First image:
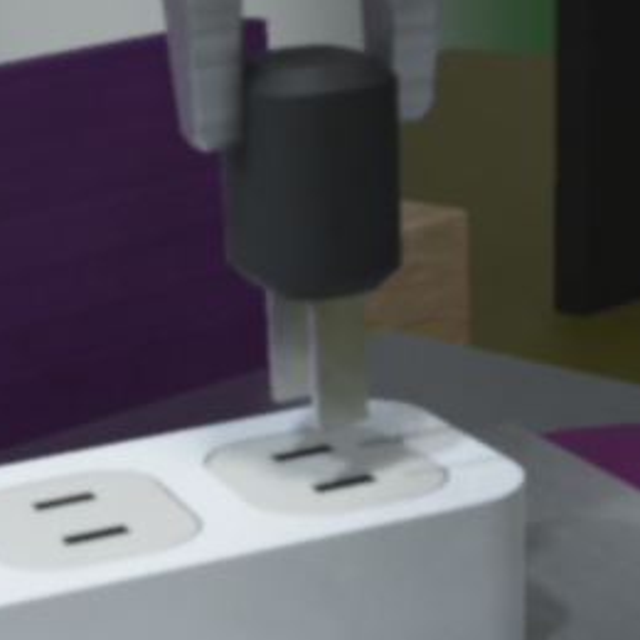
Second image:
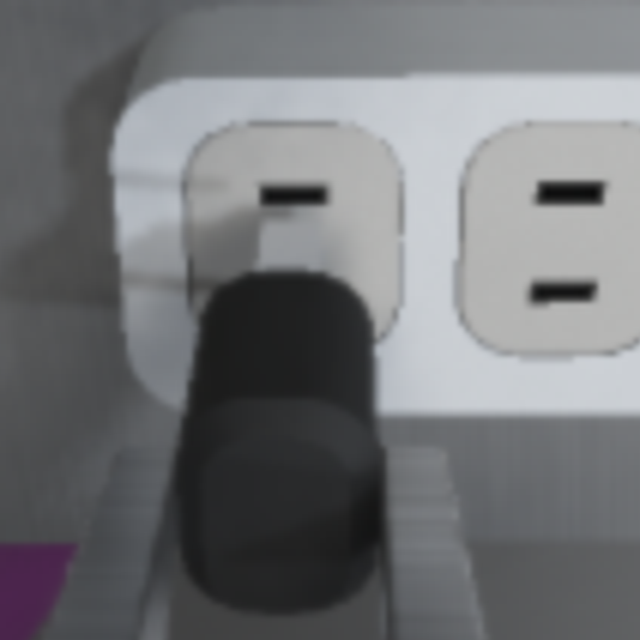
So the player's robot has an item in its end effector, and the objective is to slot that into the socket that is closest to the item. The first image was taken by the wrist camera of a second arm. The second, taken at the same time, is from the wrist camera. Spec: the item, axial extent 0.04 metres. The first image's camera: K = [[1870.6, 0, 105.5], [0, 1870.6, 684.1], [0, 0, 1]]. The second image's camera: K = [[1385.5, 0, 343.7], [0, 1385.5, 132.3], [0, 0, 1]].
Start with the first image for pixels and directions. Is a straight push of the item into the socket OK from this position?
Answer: Yes. It's lined up and straight, so slide it straight in.
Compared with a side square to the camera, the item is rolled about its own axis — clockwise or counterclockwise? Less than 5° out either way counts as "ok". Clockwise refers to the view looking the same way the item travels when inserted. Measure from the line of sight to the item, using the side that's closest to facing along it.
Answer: Counterclockwise
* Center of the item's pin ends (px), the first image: (319, 412)
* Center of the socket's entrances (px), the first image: (323, 468)
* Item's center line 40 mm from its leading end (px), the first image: (304, 60)
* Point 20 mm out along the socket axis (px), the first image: (314, 304)
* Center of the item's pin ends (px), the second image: (293, 276)
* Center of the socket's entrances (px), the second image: (293, 245)
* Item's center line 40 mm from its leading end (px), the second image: (277, 525)
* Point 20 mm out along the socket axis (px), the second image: (289, 343)
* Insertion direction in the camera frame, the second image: [-0.01, -0.42, 0.91]
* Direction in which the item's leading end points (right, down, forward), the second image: [0.00, -0.41, 0.91]
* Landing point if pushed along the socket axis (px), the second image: (295, 244)
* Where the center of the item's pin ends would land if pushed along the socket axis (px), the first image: (322, 468)
